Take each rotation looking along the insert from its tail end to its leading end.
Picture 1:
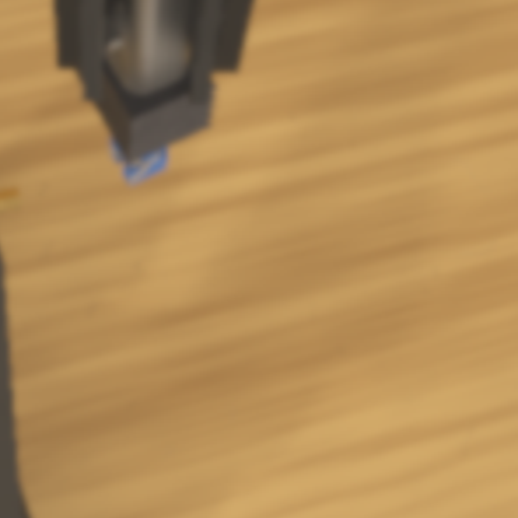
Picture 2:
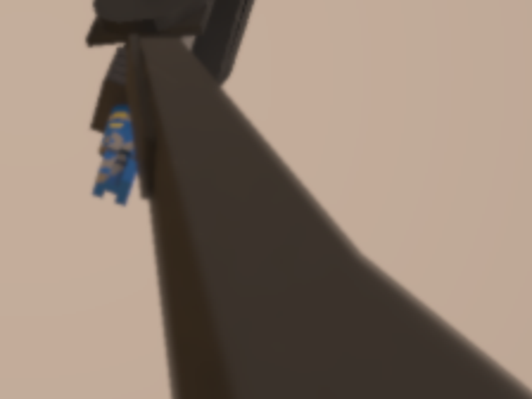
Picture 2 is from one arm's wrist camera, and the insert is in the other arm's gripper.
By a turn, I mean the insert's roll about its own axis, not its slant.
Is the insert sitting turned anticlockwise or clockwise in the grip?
Anticlockwise
